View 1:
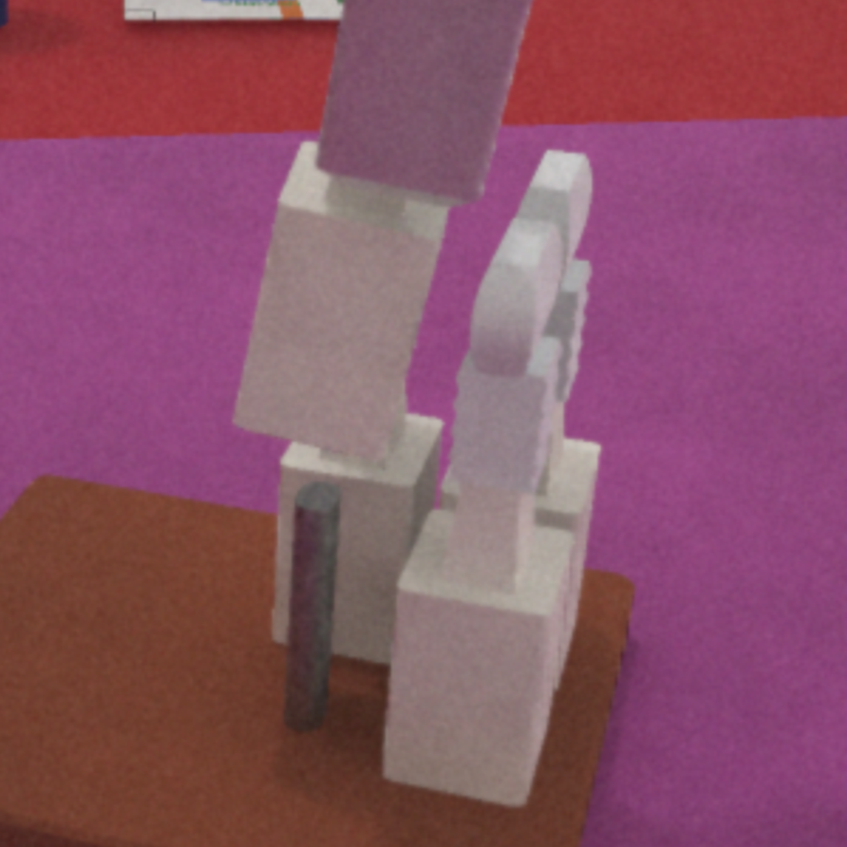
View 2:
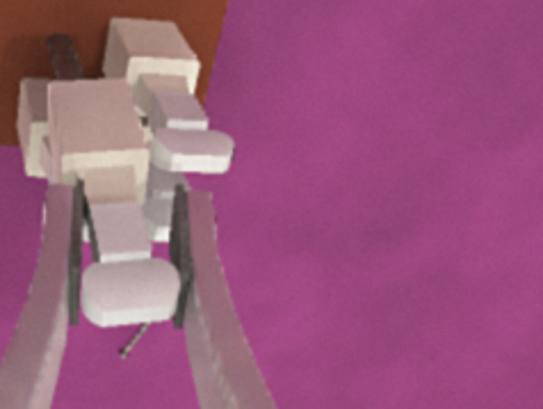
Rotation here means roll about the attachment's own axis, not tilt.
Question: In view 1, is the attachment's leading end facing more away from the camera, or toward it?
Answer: Away
